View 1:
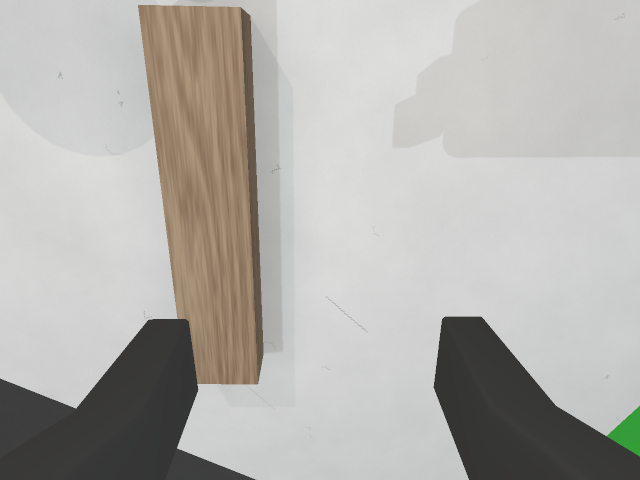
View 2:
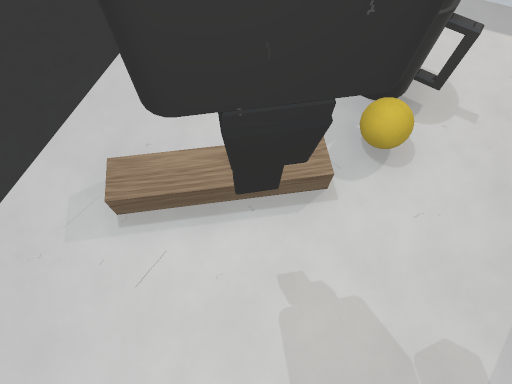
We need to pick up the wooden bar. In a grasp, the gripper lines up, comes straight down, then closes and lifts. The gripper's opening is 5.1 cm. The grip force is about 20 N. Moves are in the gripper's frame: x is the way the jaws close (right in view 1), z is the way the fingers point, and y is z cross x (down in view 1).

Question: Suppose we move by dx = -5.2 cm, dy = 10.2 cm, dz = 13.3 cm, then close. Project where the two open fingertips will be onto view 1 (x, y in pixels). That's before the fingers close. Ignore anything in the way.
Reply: [185, 358] and [271, 357]

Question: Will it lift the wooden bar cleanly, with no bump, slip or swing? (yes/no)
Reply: yes

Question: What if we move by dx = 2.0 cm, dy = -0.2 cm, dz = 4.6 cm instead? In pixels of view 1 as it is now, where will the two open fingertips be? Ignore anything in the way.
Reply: [297, 255] and [461, 254]

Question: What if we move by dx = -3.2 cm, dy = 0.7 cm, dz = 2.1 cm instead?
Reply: [96, 328] and [292, 327]

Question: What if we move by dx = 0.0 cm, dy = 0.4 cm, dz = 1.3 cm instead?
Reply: [209, 337] and [421, 335]

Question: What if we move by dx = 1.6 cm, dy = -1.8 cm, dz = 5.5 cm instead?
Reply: [285, 199] and [446, 198]

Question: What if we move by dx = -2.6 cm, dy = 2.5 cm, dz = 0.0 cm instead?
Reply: [93, 447] and [315, 444]

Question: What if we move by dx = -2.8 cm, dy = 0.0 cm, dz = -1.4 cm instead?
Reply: [12, 407] and [299, 404]
